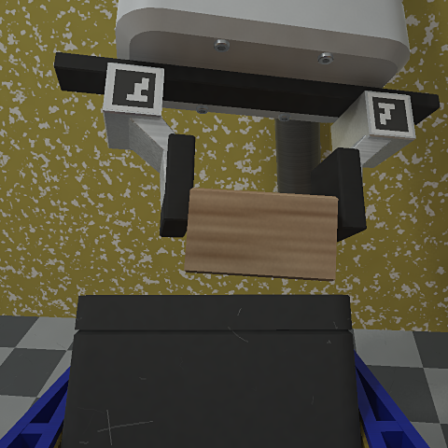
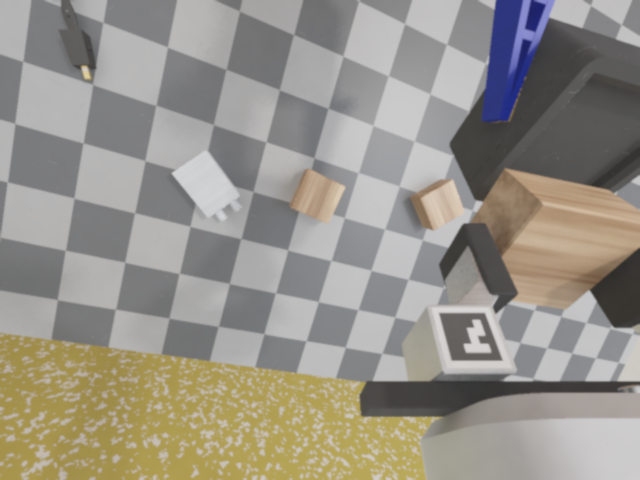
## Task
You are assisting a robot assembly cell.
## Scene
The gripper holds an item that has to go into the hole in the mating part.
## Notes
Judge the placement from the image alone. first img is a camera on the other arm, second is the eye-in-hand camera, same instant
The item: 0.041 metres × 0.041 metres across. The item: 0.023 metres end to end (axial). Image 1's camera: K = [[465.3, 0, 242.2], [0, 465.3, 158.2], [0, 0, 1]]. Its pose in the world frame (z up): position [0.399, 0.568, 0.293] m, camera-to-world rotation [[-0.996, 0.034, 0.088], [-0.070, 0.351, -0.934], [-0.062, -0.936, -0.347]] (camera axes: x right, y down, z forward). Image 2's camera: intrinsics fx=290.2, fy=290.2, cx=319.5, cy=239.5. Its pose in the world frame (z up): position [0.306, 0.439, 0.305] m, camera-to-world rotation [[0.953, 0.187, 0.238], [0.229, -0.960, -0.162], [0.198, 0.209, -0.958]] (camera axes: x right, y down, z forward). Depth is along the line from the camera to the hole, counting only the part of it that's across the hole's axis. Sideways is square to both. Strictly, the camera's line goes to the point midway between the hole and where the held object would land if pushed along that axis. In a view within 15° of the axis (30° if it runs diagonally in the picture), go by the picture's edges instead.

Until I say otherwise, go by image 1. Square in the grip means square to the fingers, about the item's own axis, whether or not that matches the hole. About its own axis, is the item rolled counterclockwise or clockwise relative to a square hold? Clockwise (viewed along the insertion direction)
Clockwise
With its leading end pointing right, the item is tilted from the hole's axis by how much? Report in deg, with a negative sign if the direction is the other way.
-4
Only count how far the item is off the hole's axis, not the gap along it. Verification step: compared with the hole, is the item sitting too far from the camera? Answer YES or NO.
YES
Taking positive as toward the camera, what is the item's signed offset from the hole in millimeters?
-26.2 mm
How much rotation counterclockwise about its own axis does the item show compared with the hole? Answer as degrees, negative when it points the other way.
2
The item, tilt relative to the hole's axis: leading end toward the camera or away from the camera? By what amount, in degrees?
13° away
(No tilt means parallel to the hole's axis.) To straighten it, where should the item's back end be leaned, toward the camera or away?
It should be leaned away from the camera.
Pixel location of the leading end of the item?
[256, 269]
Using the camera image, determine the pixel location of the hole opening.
[220, 302]
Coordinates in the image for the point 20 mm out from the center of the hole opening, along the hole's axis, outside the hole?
[221, 224]
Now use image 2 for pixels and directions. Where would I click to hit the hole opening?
[585, 157]
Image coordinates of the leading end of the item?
[520, 224]
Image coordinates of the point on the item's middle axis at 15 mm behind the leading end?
[542, 249]
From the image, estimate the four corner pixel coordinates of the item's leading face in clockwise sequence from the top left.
[504, 169], [603, 190], [532, 267], [450, 253]
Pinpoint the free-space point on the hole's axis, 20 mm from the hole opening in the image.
[621, 195]
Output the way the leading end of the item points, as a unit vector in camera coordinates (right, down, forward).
[0.01, -0.63, 0.78]
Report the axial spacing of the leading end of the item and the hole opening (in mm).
11.4
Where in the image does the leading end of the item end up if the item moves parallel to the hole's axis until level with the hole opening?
[508, 204]
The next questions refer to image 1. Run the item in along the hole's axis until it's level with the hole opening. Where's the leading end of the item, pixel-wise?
[257, 307]
